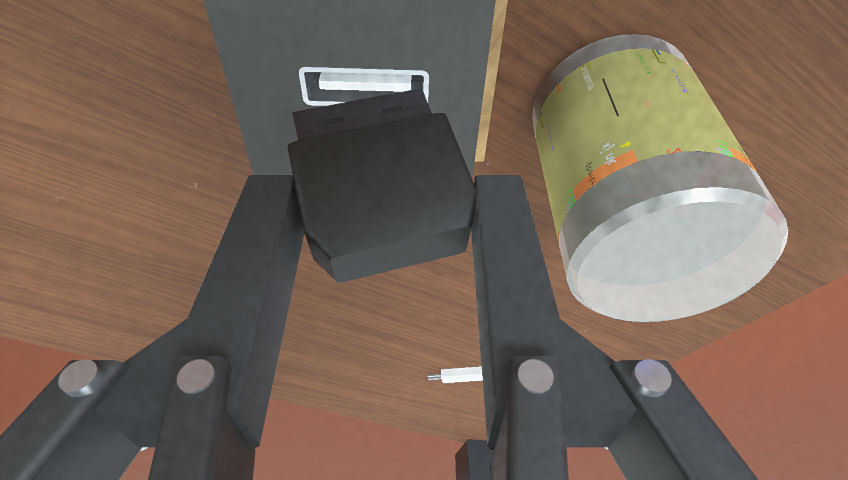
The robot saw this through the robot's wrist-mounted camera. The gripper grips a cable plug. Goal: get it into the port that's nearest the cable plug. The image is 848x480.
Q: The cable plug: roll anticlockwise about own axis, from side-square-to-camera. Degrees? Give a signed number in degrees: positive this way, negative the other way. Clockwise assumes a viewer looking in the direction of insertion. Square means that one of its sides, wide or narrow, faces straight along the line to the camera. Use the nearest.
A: -7
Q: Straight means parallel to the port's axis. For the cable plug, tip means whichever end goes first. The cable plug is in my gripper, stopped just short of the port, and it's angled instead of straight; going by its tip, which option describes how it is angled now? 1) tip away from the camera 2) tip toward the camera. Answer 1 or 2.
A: 2
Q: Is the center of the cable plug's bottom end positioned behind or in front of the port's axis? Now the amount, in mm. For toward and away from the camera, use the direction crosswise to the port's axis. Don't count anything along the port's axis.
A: in front, 4.7 mm
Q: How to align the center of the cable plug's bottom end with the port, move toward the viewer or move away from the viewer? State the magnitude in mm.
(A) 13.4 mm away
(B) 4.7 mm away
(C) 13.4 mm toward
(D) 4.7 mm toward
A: B
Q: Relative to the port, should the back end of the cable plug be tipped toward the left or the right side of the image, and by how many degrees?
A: Toward the left side, 18 degrees
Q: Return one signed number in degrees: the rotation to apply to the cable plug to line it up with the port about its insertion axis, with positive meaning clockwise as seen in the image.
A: 2
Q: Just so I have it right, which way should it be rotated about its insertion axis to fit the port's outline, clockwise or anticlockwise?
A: Clockwise
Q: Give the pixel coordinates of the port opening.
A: (364, 88)
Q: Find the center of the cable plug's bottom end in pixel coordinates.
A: (359, 111)
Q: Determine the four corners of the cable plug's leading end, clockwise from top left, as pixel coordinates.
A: (291, 111), (422, 86), (421, 111), (298, 135)
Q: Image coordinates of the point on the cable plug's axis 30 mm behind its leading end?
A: (394, 228)
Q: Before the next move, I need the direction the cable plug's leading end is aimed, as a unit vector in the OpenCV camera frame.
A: [-0.28, -0.84, 0.47]
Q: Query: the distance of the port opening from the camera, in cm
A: 13.1 cm
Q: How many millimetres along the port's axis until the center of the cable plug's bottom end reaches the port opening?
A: 16.1 mm
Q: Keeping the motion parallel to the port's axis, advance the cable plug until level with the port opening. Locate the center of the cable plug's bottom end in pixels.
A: (365, 70)
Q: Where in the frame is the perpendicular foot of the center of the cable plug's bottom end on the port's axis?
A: (359, 129)
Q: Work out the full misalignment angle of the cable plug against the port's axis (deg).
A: 20 degrees
